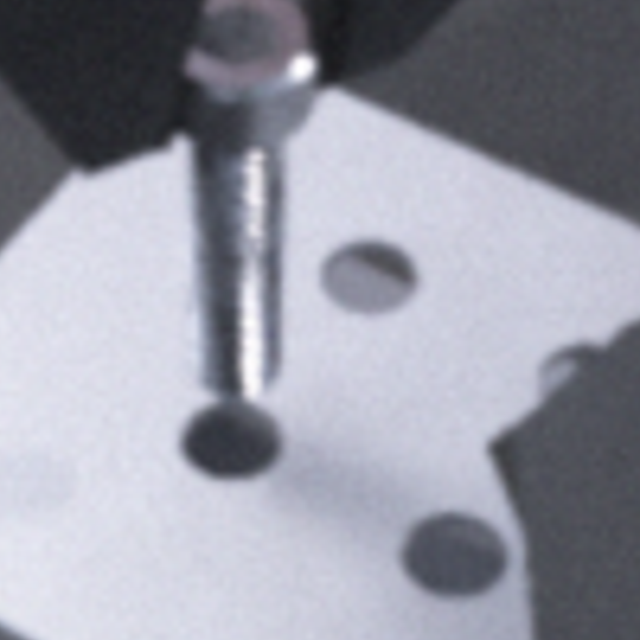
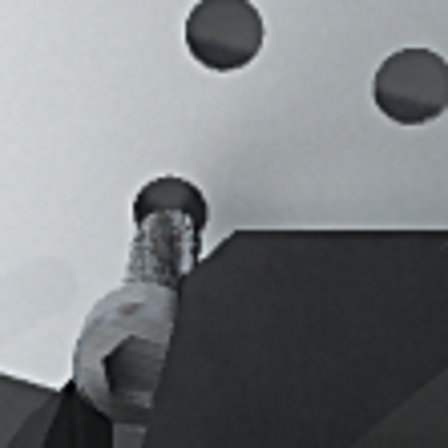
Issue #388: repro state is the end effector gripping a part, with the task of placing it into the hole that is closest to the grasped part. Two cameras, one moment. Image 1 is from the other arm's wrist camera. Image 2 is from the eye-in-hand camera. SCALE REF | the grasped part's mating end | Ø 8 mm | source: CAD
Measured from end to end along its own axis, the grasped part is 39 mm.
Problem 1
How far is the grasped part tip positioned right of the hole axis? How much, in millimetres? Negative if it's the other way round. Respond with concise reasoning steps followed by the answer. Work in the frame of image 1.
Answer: Tip at [235, 367], hole at [231, 440]
Gap along the axis ≈ 10.8 mm
Pushed straight in, it lands at [234, 445]
Its miss has a component of 3.2 px right
Scale that way ≈ 11.21 px/mm
Offset = 3.2 / 11.21 = 0.3 mm
Final answer: 0.3
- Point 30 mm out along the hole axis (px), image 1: [232, 210]
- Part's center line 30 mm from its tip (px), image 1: [236, 121]
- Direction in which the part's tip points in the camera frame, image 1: [0.06, 0.57, 0.82]
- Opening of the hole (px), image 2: [170, 212]
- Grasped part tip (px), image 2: [167, 242]
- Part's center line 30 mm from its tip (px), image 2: [147, 334]
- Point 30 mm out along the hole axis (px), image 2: [151, 293]
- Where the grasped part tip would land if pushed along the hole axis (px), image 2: [173, 216]
